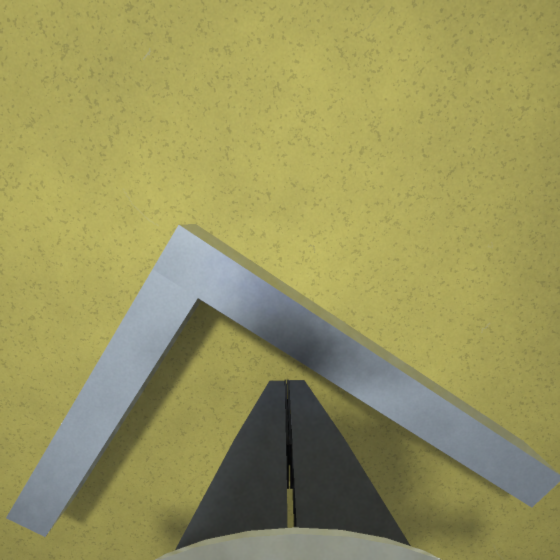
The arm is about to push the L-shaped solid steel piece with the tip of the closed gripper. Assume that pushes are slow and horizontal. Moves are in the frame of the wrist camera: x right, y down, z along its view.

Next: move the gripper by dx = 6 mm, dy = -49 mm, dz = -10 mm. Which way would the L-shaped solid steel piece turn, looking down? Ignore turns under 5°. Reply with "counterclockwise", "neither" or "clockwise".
counterclockwise
